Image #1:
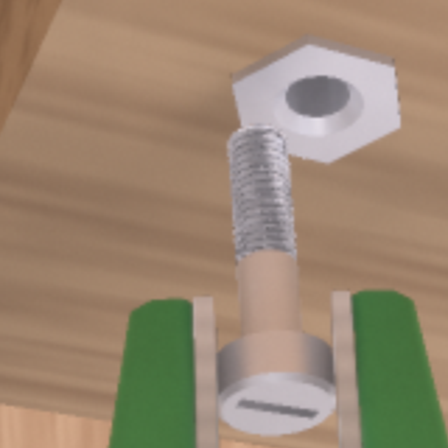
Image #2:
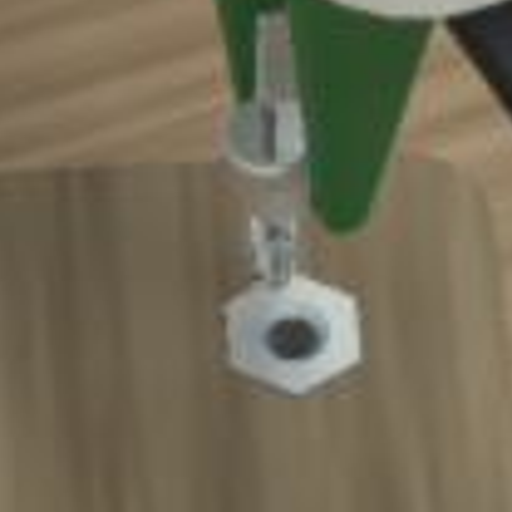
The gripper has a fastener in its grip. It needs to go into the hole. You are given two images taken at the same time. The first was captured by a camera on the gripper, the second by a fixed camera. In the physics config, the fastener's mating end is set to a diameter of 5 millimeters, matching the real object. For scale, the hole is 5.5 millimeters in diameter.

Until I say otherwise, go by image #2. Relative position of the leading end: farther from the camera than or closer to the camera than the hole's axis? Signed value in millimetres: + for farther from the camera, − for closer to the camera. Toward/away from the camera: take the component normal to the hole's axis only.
5

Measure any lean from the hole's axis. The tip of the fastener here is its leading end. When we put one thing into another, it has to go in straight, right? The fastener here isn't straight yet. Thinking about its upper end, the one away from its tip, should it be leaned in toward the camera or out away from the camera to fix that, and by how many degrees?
Out away from the camera, 2 degrees.

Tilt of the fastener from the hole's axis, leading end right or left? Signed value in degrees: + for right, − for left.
1
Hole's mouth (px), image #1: [318, 106]
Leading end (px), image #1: [257, 140]
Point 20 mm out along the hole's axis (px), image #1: [334, 301]
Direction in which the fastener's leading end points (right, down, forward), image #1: [-0.11, -0.86, 0.51]
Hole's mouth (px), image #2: [292, 332]
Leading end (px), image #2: [271, 273]
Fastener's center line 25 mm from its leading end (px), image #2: [269, 136]
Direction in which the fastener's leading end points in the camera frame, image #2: [0.06, 0.55, 0.83]
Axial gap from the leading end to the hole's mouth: 4 mm
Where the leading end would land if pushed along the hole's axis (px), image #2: [270, 293]
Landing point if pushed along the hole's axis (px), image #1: [255, 106]
